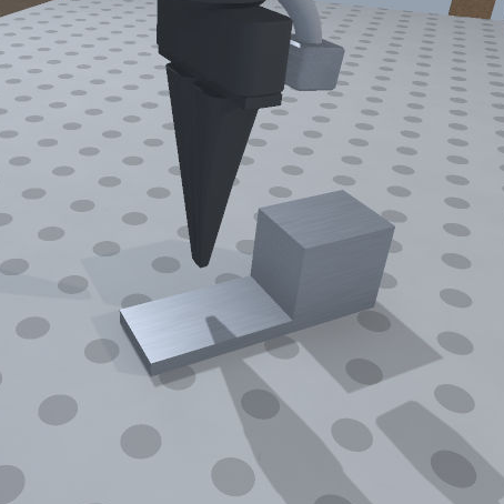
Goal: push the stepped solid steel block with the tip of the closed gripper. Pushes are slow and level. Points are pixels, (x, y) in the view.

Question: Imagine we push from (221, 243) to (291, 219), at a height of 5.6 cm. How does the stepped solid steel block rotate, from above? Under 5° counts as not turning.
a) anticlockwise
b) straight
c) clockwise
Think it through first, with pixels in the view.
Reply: In the view, it goes mostly right.
The center of mass is at (297, 270). Projected to the push's height, it's at (303, 232).
The push's line passes above the center of mass.
Pushing right, above the center of mass, turns it clockwise.
Answer: c
